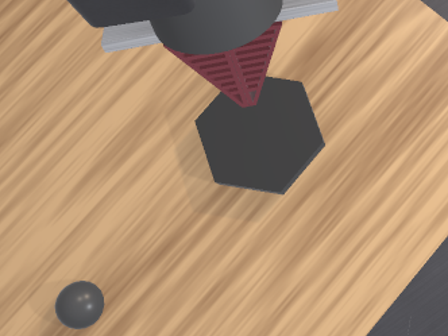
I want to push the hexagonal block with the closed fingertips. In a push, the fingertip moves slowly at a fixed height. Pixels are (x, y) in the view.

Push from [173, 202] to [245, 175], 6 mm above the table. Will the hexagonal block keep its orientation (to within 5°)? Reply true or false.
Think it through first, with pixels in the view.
In the view, it goes mostly right.
The center of mass is at [260, 133].
The push's line passes below the center of mass.
Pushing right, below the center of mass, turns it counterclockwise.
Answer: false
